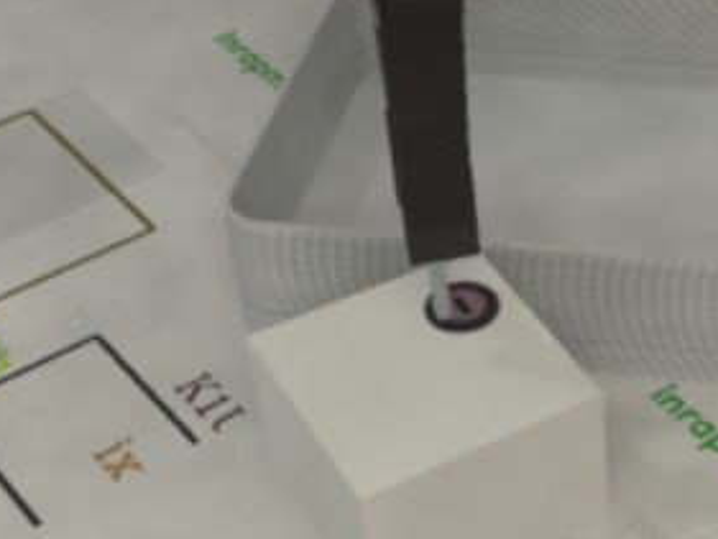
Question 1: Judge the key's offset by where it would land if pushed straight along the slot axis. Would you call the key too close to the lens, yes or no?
Yes
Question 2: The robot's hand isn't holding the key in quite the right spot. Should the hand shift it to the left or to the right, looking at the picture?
It should shift it to the right.
